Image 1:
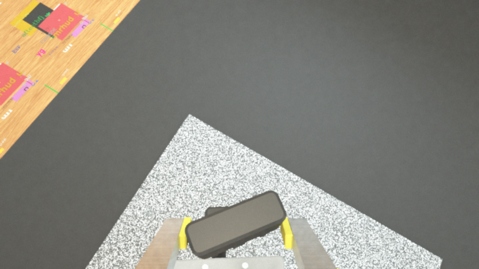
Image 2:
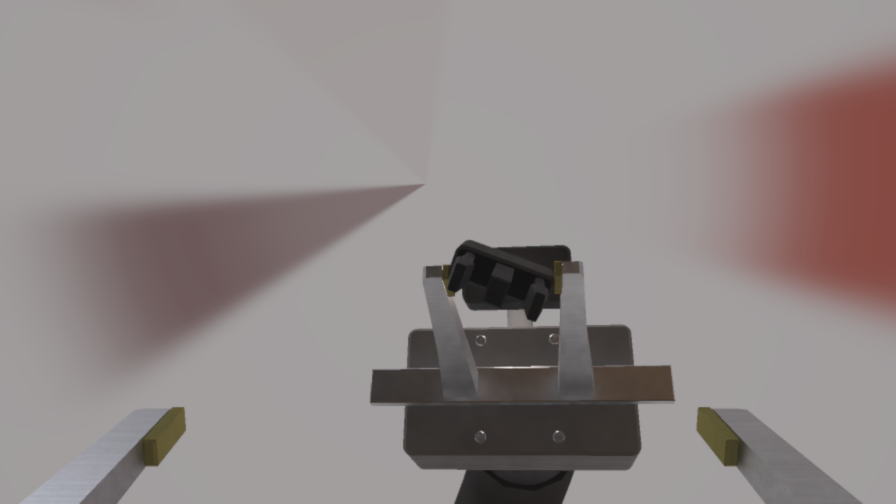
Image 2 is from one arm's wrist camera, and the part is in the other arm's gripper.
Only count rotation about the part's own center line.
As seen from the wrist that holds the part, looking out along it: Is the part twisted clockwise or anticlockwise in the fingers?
Anticlockwise

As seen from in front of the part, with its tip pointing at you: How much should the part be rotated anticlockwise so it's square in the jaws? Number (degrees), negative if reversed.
+22

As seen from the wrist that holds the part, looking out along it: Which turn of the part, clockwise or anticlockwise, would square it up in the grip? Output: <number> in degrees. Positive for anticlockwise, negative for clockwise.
-22
